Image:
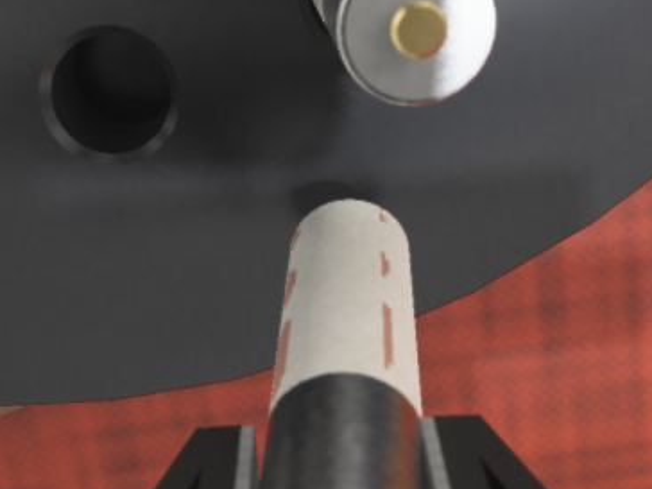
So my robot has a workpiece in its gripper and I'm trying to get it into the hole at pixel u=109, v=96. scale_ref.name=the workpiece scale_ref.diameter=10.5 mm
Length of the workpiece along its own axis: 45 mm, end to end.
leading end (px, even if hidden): [349, 250]
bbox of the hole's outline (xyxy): [49, 35, 170, 156]

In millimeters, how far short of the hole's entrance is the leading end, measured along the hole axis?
Can't tell exactly when looking along the axis: roughly 1 to 12 mm. A look from the side would help.
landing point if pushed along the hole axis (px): [340, 217]
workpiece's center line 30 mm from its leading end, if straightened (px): [389, 407]

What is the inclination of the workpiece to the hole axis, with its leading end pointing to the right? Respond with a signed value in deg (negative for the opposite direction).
5

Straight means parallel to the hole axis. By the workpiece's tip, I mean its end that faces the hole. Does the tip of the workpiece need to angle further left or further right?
Further left

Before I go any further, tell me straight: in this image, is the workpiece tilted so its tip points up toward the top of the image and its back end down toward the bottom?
Yes

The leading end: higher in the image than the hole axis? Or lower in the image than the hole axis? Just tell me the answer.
lower

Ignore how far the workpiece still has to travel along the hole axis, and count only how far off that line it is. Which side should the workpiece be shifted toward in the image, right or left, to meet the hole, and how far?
Left, 22.6 mm

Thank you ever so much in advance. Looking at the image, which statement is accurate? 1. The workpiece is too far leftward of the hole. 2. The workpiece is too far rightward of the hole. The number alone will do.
2
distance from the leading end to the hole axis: 25.5 mm
